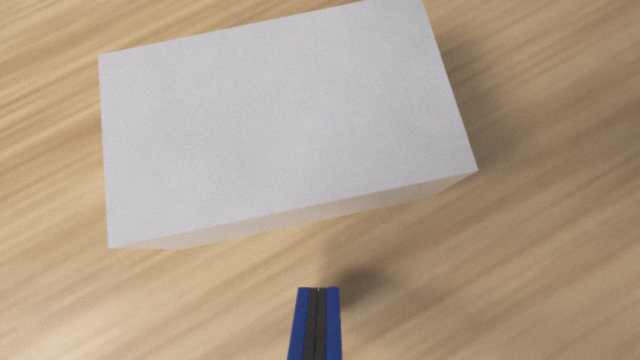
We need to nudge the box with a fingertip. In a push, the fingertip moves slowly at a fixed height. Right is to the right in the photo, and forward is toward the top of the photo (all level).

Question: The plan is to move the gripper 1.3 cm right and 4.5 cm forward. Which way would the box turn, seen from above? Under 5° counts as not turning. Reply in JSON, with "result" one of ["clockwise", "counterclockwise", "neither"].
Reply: {"result": "counterclockwise"}
